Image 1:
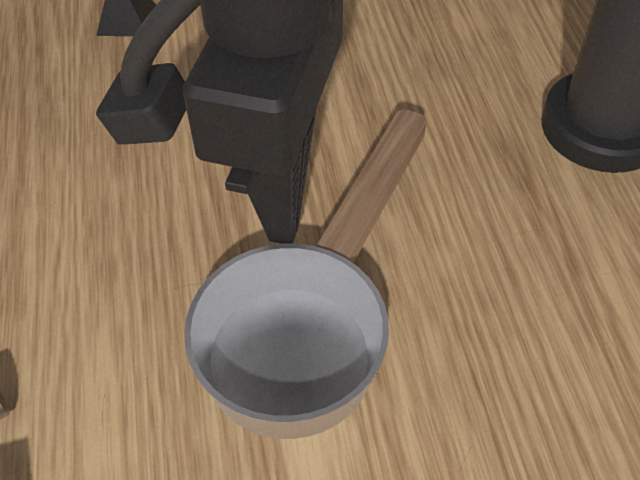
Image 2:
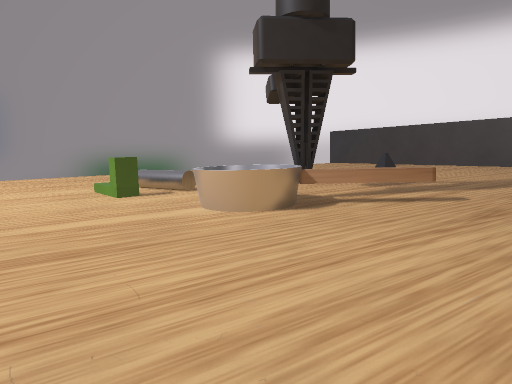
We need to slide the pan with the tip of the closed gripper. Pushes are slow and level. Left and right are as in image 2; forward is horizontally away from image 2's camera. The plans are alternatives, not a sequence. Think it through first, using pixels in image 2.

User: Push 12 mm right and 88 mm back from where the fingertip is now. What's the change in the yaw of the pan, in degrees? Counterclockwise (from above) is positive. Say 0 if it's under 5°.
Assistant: Center of mass: (260, 189)
Path: (303, 172) to (329, 178)
Looking along the push, its line passes 54 mm left of the center of mass.
Pushing on the left turns it clockwise.
Answer: -46

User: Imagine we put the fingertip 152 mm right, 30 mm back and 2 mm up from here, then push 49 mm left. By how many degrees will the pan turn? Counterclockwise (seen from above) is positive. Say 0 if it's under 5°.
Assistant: Center of mass: (260, 189)
Path: (449, 169) to (404, 170)
Looking along the push, its line passes 1 mm right of the center of mass.
That leaves almost no lever to turn it.
Answer: 0
